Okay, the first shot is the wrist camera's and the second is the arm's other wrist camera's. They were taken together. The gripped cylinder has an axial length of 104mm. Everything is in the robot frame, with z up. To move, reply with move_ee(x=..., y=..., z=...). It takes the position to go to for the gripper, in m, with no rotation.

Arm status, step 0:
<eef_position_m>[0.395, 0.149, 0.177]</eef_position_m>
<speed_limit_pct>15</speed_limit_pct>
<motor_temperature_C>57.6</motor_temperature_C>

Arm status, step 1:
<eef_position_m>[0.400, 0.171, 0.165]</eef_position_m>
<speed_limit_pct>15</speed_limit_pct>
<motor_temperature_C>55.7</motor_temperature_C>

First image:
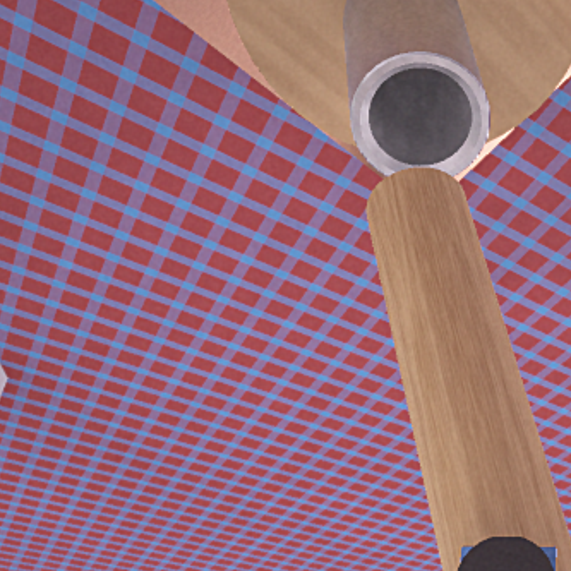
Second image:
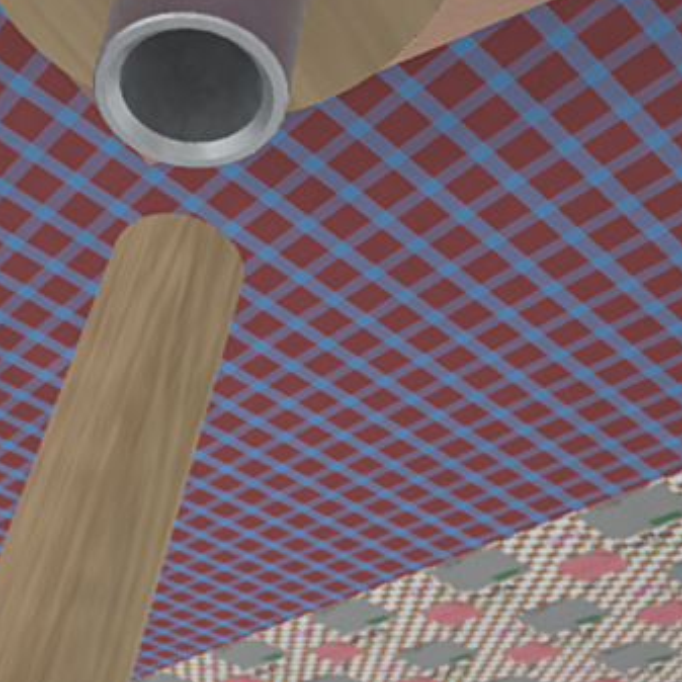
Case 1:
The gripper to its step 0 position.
move_ee(x=0.395, y=0.149, z=0.177)
